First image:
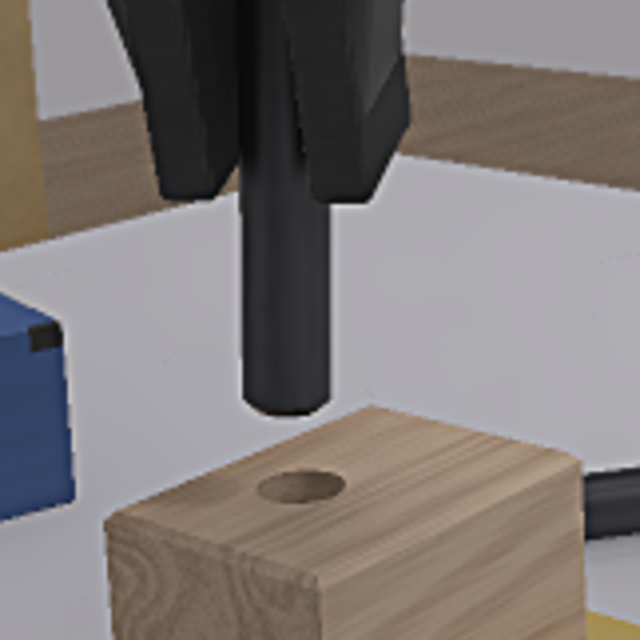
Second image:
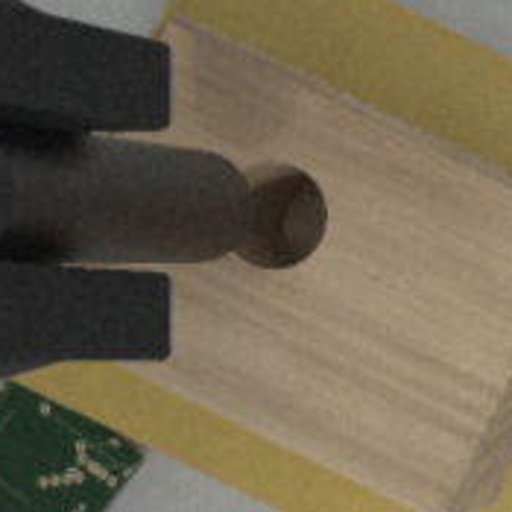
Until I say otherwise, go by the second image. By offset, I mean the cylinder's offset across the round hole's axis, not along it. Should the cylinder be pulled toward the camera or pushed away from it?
pulled

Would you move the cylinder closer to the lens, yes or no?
Yes

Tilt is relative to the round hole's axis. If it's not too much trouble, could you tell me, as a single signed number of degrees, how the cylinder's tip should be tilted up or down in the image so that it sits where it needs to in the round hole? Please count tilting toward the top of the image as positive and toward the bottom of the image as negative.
-3°

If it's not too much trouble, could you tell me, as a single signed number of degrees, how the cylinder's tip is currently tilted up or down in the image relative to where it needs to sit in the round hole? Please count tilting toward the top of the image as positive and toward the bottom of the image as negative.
+3°
